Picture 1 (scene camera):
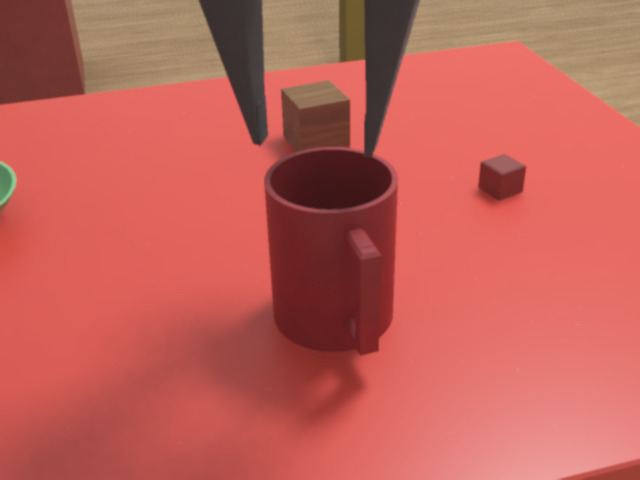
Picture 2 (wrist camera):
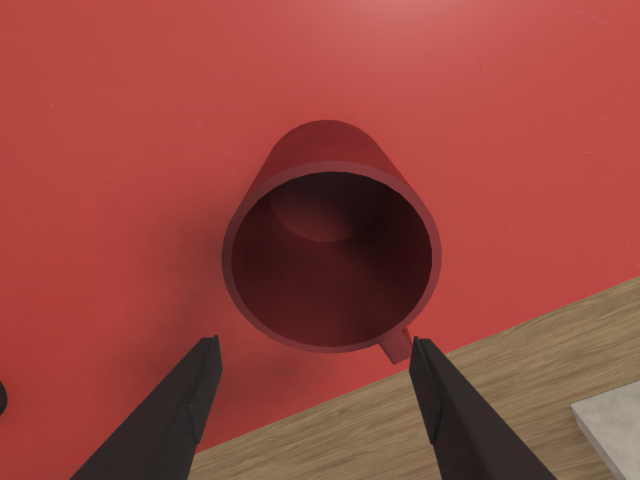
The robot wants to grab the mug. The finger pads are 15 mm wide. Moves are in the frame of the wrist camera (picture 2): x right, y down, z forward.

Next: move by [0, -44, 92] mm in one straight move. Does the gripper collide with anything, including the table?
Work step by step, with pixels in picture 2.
Path of the gripper's tip: [316, 353] to [317, 225]
Height above the table: 131 mm to 29 mm
After 28 mm, a finger hits the mug at [236, 306].
Answer: Yes.

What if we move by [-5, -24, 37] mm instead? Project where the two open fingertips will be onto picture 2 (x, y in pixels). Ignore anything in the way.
[232, 268] and [375, 269]
